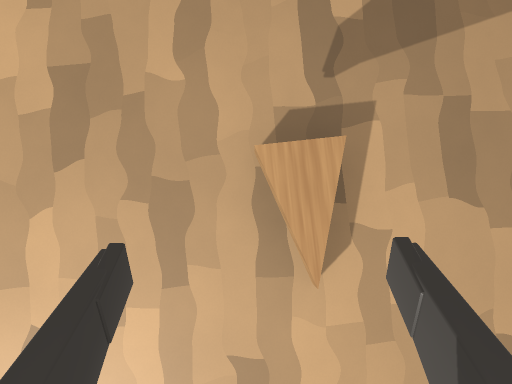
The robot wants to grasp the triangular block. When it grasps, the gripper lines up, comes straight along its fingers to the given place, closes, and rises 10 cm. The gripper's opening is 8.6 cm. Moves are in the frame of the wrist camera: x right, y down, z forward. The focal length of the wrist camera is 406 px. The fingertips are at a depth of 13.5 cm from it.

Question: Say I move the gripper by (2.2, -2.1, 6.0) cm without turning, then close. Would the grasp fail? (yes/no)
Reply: yes

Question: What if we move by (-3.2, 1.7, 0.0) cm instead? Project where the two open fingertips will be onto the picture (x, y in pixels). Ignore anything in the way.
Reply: (34, 313) and (292, 307)

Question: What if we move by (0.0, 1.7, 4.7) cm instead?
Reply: (161, 283) and (353, 279)

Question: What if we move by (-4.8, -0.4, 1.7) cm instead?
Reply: (15, 244) and (244, 239)

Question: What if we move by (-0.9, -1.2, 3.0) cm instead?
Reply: (129, 220) and (342, 215)
